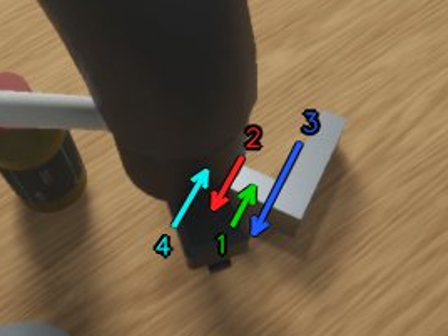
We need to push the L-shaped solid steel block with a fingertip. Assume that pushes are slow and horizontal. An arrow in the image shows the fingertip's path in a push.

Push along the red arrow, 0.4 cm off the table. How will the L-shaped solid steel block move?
It slides, and turns counterclockwise by about 30° (seen from above).
